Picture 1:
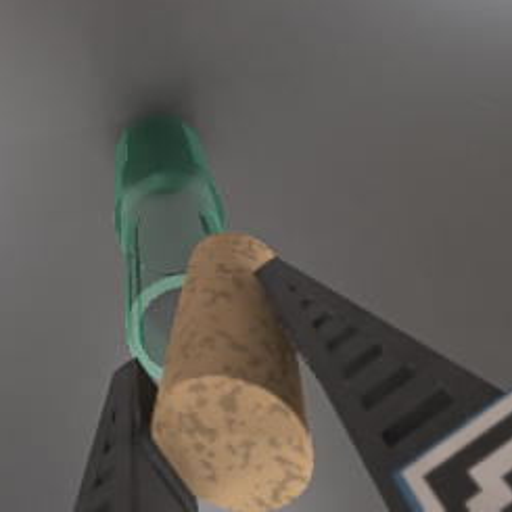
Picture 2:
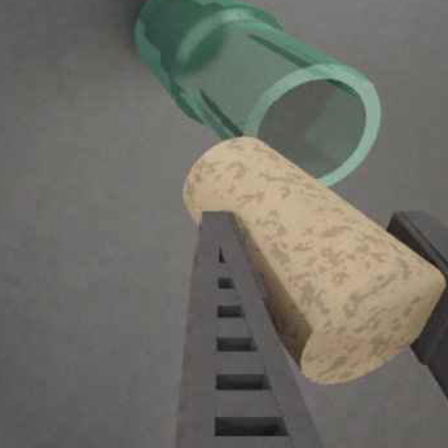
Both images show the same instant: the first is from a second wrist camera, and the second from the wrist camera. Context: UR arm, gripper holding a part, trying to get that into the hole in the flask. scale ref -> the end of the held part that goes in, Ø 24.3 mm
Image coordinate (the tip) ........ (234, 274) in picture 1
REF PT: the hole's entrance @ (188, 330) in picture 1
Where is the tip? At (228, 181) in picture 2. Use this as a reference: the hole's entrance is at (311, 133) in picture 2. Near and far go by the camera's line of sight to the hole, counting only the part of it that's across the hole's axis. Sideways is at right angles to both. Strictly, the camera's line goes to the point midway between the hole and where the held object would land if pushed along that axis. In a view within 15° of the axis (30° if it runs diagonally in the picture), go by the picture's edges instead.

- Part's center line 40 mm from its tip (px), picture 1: (230, 432)
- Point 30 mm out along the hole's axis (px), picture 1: (207, 445)
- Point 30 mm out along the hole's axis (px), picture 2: (398, 201)
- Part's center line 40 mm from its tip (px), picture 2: (363, 317)
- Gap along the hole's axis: 0.004 m
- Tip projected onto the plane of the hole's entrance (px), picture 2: (222, 172)
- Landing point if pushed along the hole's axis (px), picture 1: (231, 263)
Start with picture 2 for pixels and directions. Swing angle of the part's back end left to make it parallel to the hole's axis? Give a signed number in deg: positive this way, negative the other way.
4
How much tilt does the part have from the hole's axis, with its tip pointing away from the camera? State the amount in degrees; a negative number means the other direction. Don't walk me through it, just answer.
-13
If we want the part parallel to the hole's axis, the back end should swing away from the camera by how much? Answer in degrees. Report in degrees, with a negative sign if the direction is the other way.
-13
